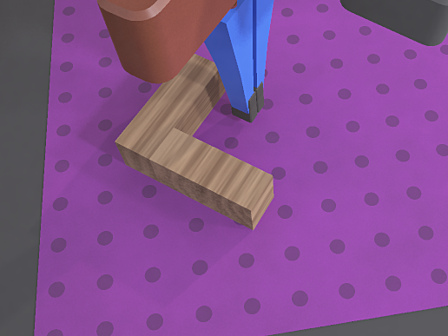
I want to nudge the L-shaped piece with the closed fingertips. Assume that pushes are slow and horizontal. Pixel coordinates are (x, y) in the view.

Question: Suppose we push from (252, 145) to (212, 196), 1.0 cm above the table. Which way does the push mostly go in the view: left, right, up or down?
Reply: down

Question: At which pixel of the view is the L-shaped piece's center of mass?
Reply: (191, 143)

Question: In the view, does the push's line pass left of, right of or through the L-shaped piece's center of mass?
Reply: Right of it

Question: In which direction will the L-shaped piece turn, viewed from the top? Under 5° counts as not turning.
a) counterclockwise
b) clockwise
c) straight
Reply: b
